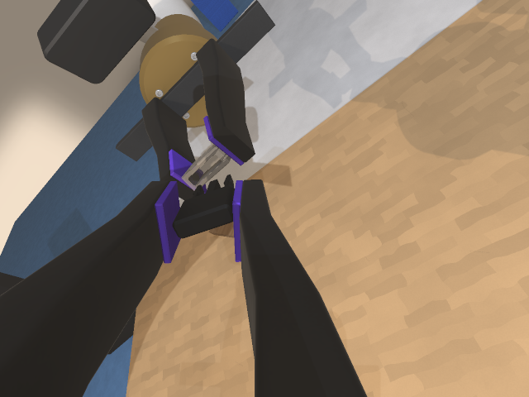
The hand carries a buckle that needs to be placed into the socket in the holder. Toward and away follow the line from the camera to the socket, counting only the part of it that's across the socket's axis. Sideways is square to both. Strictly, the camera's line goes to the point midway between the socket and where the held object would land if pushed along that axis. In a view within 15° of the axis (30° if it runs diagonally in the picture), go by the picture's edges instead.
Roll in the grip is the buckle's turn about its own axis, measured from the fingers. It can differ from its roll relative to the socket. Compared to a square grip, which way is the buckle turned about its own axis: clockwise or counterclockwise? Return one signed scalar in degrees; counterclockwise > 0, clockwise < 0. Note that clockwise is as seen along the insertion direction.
19.5

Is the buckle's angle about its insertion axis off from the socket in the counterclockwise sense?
No.

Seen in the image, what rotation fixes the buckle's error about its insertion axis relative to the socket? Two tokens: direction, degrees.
anticlockwise 21.5

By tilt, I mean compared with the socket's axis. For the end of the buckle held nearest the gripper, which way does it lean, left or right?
right

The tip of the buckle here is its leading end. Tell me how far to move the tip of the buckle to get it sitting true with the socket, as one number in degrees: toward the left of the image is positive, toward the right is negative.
-3.1°

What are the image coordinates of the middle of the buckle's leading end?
[215, 184]

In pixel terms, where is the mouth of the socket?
[204, 170]

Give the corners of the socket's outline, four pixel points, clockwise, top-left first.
[187, 178], [215, 153], [222, 161], [194, 186]

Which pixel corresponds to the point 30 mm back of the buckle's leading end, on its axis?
[205, 215]

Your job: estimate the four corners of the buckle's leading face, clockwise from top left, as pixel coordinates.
[197, 185], [230, 174], [233, 182], [201, 193]

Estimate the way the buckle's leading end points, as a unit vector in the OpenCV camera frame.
[-0.02, -0.40, 0.91]

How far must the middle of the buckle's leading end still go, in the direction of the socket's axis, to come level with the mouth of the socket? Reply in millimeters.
8.5 mm

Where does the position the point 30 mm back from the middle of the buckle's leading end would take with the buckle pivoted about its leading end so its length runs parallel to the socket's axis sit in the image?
[201, 213]

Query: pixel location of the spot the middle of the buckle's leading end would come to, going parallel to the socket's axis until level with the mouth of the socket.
[218, 177]
